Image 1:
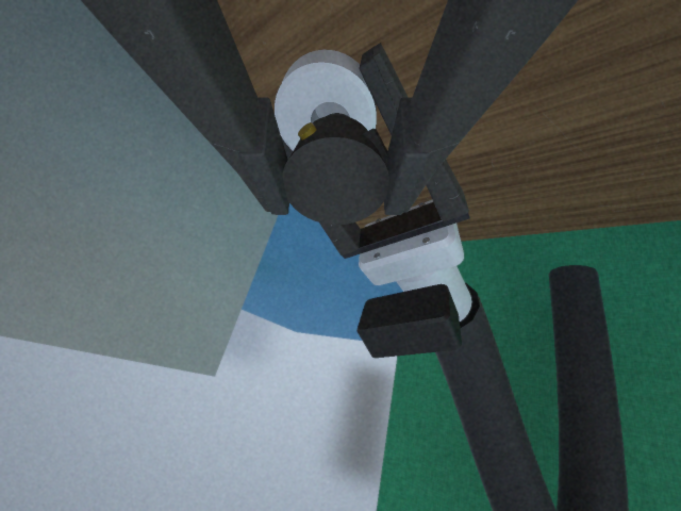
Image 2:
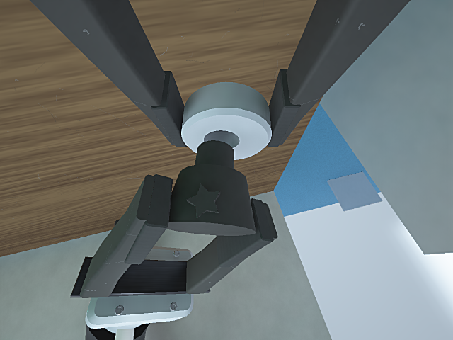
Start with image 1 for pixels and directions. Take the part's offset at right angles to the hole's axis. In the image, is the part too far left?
No
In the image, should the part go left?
Yes
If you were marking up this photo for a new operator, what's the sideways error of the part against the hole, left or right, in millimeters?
Right, 4 mm
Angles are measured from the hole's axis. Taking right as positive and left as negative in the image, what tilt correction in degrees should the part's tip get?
3°
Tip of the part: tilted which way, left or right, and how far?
3° to the left
